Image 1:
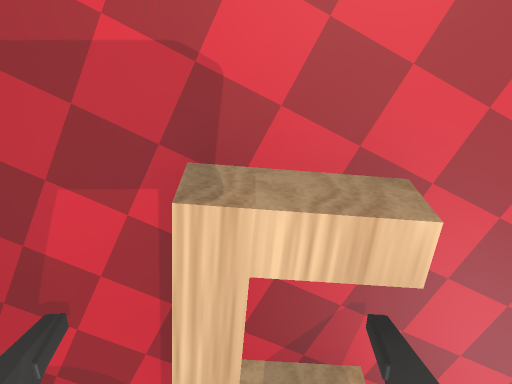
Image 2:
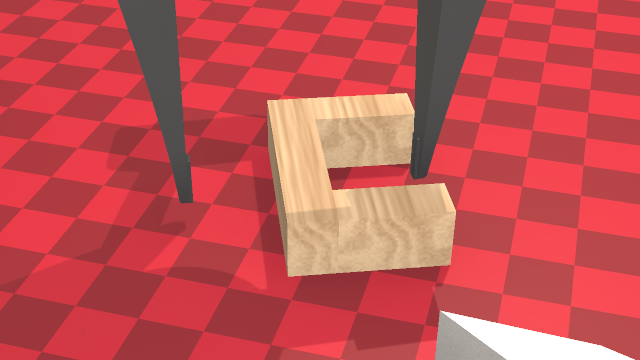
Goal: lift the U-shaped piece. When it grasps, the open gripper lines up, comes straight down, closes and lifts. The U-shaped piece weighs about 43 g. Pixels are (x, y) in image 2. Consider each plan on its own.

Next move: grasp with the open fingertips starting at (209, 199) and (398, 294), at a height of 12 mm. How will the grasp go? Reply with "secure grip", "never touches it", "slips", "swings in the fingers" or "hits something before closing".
slips

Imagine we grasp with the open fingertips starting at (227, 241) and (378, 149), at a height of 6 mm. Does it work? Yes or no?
No

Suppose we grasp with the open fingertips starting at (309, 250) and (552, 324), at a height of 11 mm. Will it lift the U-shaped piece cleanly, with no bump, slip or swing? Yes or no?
No

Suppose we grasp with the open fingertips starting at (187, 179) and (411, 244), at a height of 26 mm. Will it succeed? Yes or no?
No

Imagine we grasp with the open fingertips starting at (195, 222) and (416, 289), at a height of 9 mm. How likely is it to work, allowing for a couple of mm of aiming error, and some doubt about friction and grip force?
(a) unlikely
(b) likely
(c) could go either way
a

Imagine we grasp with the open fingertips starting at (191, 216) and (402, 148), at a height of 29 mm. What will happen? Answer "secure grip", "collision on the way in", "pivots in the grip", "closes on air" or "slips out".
closes on air
